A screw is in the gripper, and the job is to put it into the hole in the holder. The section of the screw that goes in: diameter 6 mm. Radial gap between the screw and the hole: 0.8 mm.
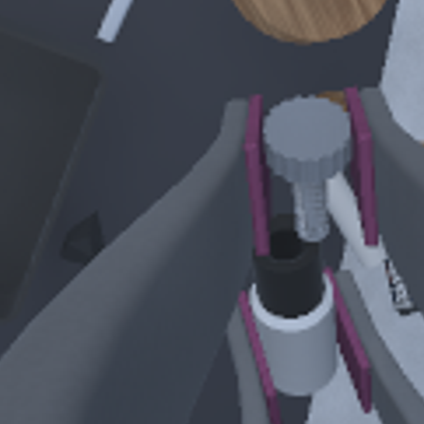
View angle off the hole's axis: 38°
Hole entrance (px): (284, 240)
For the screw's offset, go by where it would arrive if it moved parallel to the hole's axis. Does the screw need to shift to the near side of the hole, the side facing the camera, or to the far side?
far
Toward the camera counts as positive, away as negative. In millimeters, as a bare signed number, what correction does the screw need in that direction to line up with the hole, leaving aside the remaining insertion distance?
-2.6
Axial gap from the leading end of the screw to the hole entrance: 5.6 mm
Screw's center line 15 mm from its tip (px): (309, 175)
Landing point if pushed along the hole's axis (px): (314, 248)
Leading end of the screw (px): (312, 229)
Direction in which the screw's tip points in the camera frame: [0.07, 0.69, 0.72]
